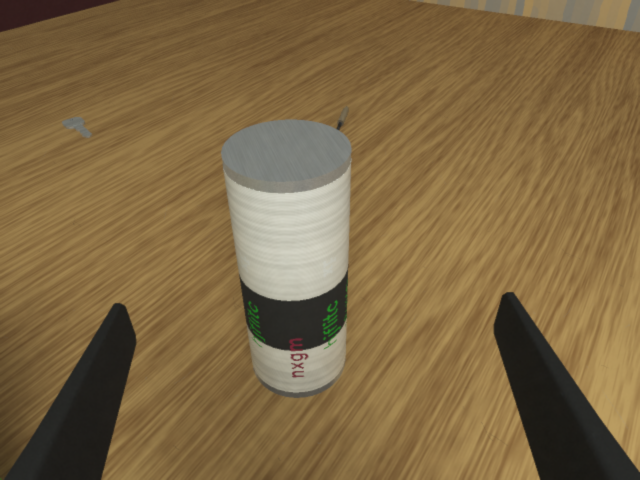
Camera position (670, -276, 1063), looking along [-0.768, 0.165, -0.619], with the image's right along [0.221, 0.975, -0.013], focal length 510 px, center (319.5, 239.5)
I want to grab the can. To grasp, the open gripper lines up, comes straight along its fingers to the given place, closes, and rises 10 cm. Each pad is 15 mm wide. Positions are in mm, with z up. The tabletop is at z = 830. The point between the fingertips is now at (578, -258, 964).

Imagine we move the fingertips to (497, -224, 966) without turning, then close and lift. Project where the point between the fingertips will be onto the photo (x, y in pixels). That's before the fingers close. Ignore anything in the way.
(355, 149)

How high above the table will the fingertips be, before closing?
136 mm

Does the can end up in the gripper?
No

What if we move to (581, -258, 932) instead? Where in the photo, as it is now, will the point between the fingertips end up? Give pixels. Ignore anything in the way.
(319, 396)

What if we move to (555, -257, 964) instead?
(302, 260)
